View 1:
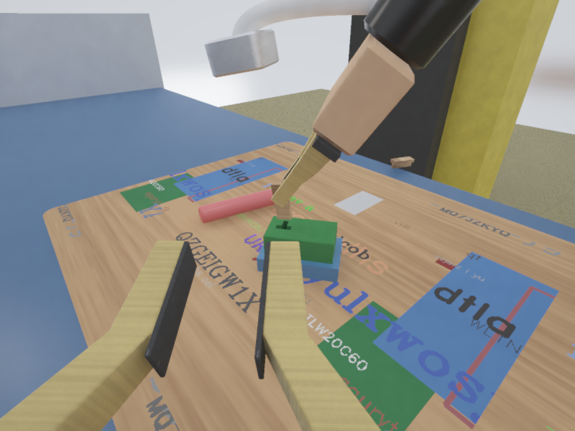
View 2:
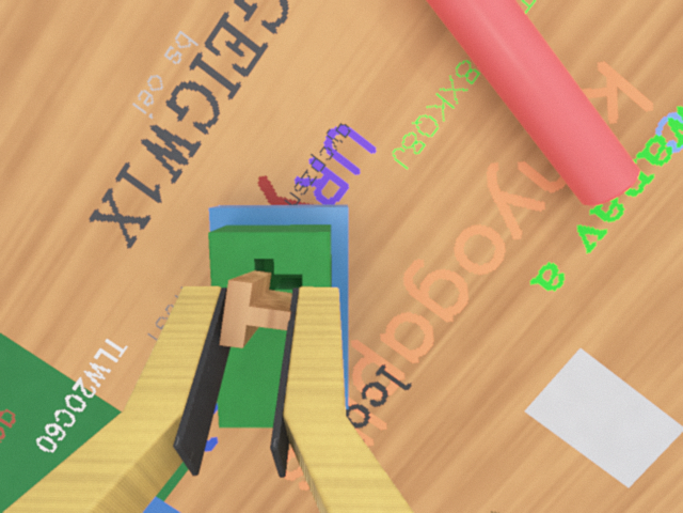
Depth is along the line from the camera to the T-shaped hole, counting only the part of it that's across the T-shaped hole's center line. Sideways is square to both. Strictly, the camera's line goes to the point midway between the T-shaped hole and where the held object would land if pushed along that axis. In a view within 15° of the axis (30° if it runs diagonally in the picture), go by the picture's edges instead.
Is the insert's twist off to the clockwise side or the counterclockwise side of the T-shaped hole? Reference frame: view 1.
clockwise

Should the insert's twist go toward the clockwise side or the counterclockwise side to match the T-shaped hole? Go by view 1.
counterclockwise

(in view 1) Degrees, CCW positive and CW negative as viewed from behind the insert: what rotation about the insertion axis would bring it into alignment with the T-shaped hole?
8.5°

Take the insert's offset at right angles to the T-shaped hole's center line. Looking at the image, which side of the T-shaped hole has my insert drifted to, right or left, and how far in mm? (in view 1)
Right, 1.9 mm

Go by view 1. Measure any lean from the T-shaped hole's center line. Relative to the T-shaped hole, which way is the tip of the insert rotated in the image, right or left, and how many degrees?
Right, 8.0 degrees

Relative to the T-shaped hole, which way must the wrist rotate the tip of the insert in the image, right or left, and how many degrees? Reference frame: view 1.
Left, 8.0 degrees

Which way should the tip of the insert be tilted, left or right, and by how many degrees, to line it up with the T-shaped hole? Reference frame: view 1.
Left, 8.0 degrees

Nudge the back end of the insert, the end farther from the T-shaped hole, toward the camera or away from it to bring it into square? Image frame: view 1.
Toward the camera

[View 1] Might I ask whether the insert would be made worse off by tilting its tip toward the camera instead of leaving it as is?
Yes

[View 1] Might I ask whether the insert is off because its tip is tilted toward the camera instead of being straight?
Yes
